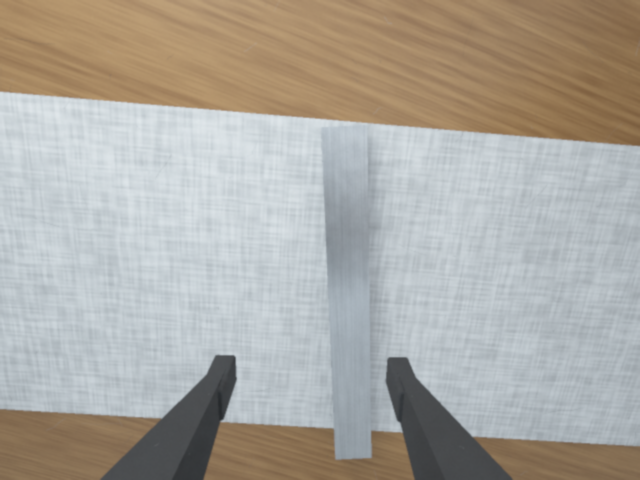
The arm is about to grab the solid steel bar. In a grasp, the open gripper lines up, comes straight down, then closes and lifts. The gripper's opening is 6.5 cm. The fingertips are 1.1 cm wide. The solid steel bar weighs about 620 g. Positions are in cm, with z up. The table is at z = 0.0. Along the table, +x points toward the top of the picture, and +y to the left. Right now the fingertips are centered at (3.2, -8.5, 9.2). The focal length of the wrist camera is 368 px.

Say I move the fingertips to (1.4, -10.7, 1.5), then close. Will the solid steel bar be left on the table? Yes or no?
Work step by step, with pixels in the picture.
Open fingertips: (297, 321) and (397, 323)
Their height above the table: 1.5 cm
Way in: clear.
Between the pads: nothing. They close 0.3 cm short of it.
Answer: Yes
